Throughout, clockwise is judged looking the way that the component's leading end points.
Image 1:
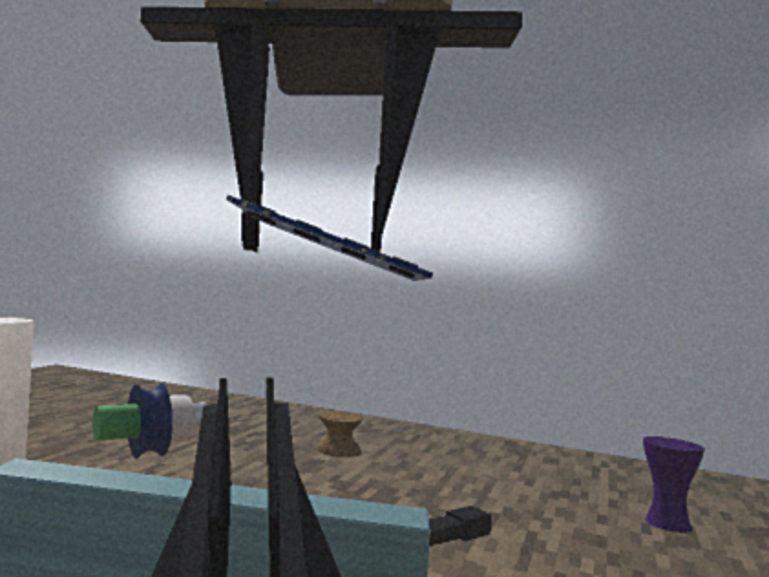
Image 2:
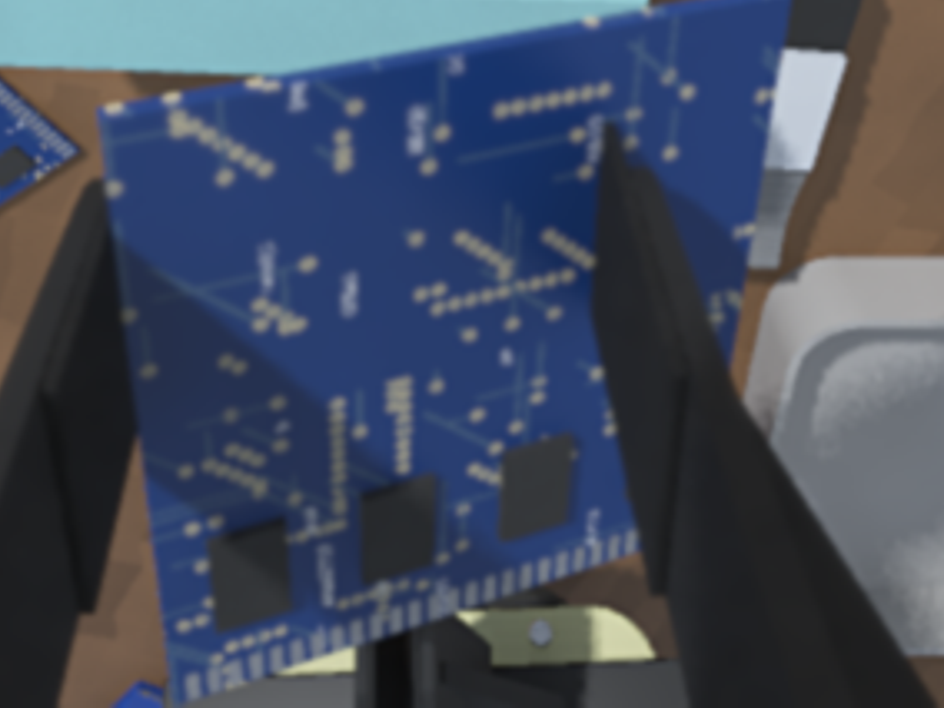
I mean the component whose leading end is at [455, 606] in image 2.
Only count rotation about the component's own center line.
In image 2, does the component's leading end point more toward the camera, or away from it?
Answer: away

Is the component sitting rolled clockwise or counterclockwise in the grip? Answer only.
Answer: counterclockwise
